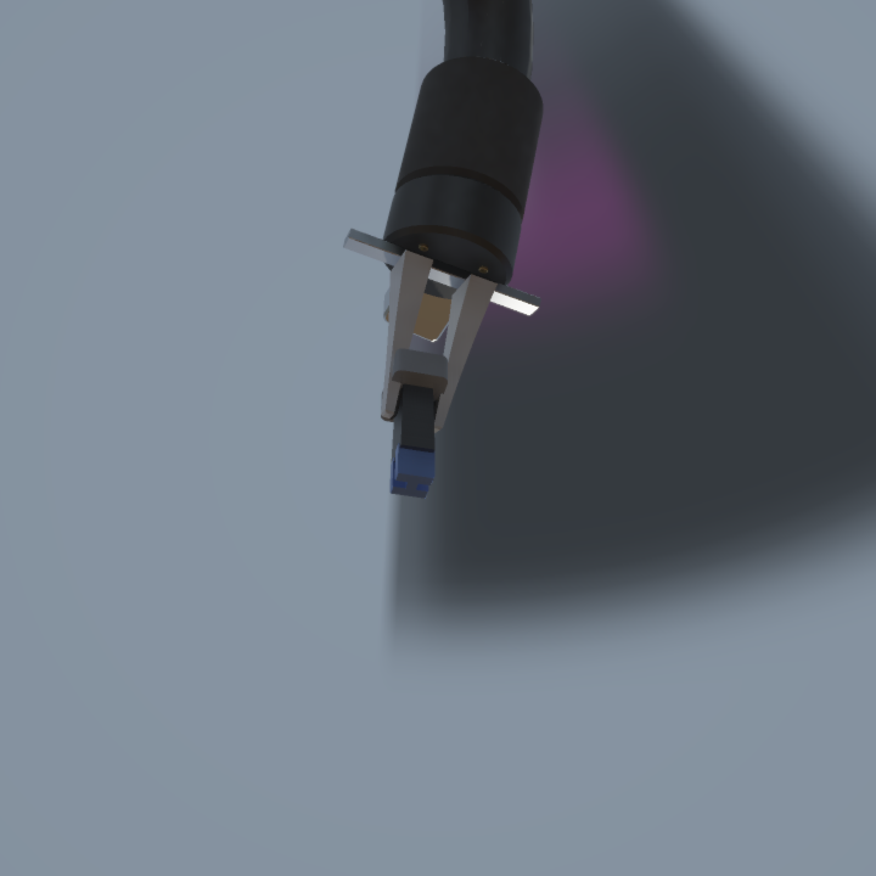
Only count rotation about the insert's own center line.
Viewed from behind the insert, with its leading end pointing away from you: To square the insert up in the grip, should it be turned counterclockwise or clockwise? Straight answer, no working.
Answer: Counterclockwise
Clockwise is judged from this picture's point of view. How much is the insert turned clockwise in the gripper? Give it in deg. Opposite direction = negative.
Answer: -8.6
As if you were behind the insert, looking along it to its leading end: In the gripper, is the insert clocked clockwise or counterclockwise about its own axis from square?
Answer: Clockwise
